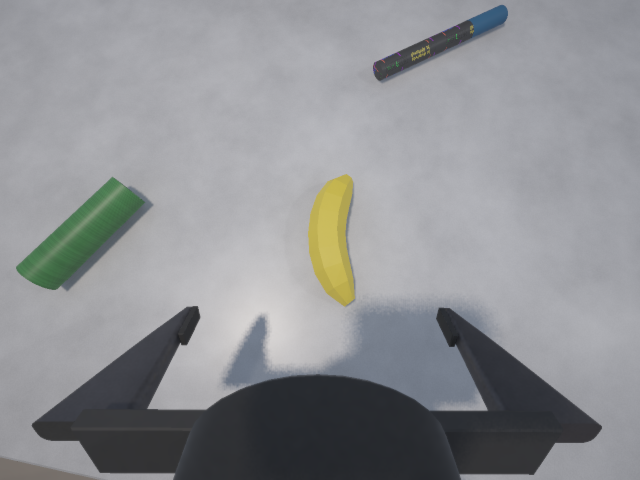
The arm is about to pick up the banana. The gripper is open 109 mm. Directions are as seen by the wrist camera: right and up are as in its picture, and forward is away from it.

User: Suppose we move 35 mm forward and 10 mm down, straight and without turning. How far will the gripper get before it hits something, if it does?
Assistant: All the way

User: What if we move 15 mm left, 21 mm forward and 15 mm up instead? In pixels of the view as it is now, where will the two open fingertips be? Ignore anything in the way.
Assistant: (187, 274) and (393, 275)

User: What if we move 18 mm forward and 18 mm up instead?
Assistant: (213, 268) and (423, 270)

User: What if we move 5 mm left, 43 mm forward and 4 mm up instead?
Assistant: (218, 287) and (401, 288)

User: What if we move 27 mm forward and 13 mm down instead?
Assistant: (218, 324) and (418, 325)
